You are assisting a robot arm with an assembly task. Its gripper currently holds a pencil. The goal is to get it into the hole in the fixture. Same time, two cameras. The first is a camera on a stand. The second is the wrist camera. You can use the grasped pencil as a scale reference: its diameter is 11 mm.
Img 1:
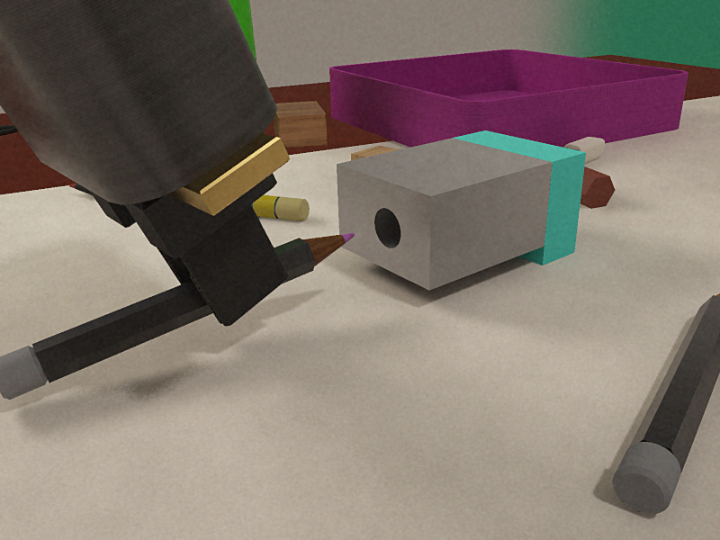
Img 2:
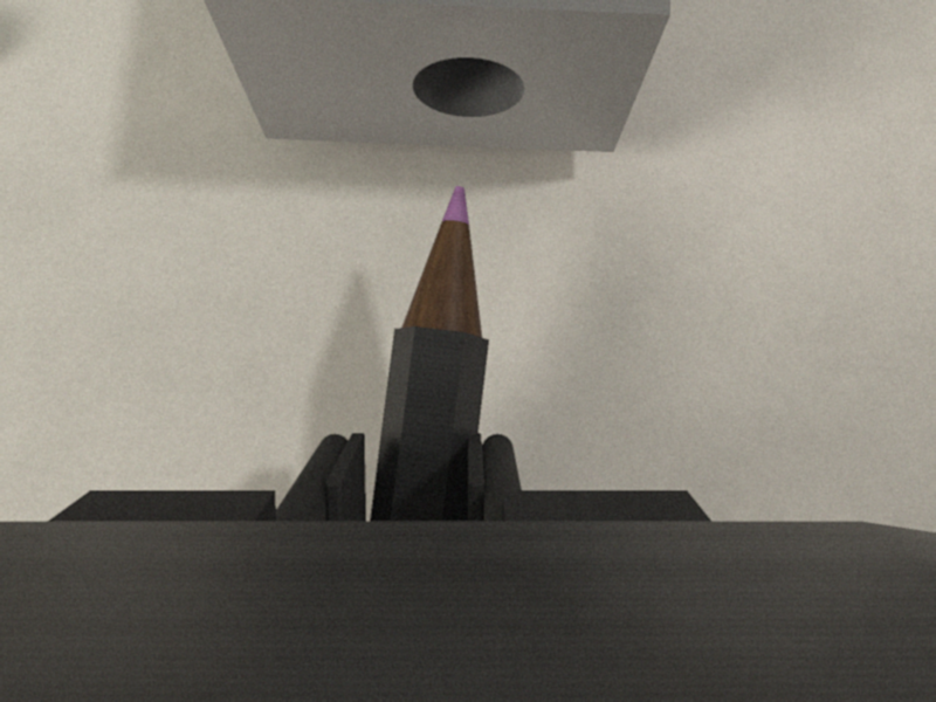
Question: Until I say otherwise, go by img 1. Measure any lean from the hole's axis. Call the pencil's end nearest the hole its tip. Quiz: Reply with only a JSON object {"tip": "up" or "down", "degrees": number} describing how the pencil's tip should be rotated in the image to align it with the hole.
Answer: {"tip": "down", "degrees": 5}
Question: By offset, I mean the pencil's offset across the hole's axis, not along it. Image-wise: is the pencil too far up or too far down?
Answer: Too far up
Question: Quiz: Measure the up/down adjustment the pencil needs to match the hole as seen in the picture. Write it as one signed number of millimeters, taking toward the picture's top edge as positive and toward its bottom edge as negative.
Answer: -1.2 mm
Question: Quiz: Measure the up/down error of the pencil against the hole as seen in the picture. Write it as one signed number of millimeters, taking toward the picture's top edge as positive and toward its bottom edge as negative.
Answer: +1.2 mm
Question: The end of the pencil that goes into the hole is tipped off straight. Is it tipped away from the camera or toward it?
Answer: toward
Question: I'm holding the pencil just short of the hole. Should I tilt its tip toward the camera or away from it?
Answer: Away from the camera.
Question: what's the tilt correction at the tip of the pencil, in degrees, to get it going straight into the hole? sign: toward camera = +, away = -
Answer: -8°
